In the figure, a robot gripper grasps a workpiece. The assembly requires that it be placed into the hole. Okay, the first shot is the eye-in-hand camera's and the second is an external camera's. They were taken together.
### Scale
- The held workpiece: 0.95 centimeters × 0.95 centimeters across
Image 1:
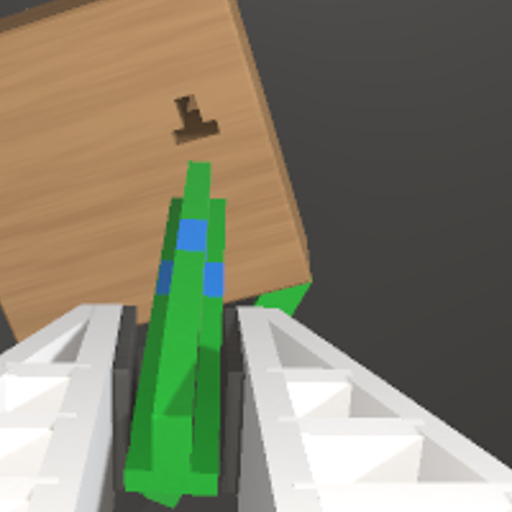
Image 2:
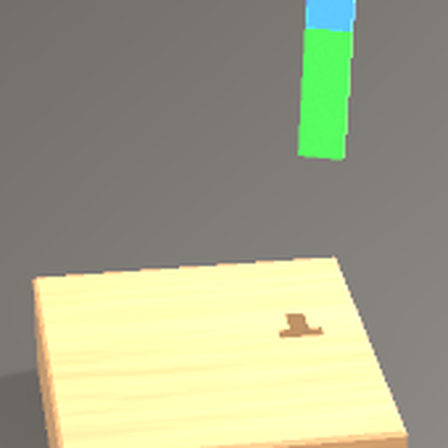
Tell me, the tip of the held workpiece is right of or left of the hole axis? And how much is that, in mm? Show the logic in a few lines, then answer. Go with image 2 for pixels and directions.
Tip at [323, 148], hole at [298, 325]
Gap along the axis ≈ 43.6 mm
Pushed straight in, it lands at [315, 324]
Its miss has a component of 17.5 px right
Scale that way ≈ 4.42 px/mm
Offset = 17.5 / 4.42 = 4.0 mm
Answer: right, 4.0 mm
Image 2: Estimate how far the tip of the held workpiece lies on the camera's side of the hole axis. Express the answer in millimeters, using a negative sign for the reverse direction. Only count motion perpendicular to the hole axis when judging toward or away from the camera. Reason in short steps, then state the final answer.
Image 2: tip at [323, 148], hole at [298, 325]
Image 1: tip at [199, 187], hole at [190, 118]
Let g be the gap along the axis, d the offset away from image 2's camera, and s the offset to the right in image 2
s ≈ 4.0 mm
In image 2 it looks 37.6 mm out along the axis: 0.86 g + 0.52 d = 37.6
In image 1 it looks 11.6 mm out along the axis: 0.3 g - 0.92 d - 0.25 s = 11.6
Solving: g = 43.4 mm, d = 0.5 mm
Answer: -0.5
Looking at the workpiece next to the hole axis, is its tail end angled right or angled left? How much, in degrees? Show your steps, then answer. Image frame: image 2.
Tip at [323, 148]
30 mm back along its center line: [332, 12]
If it were straight, that would be at [329, 14]
The difference has a component of 2.6 px right
At about 4.9 px/mm, that's 2.6 / 4.9 = 0.5 mm
Its tail end leans asin(0.5 / 30) = 1° that way, so its tip points left
Answer: right, 1 degree
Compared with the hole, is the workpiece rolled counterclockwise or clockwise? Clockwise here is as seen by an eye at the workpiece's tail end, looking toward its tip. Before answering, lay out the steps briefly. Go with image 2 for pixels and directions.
Across its tip, its midline runs from [301, 146] to [345, 150]
Matched to the hole, that would run from [301, 149] to [345, 147]
So it's rolled about 19° clockwise
Answer: clockwise
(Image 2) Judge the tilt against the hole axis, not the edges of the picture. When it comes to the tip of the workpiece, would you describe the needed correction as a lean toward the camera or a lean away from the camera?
Away
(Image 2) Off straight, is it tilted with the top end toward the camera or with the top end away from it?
Top away
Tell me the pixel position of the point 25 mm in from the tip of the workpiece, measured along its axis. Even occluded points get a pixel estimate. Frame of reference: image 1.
[193, 241]
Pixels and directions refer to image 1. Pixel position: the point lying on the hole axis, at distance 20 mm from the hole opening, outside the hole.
[185, 148]
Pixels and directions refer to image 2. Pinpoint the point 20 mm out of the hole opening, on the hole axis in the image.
[301, 247]
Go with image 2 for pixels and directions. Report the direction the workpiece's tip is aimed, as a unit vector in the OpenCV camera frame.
[-0.03, 0.83, 0.56]
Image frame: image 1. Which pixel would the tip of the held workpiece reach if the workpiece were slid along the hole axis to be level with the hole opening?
[209, 113]
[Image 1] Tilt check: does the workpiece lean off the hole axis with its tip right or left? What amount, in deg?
0 degrees
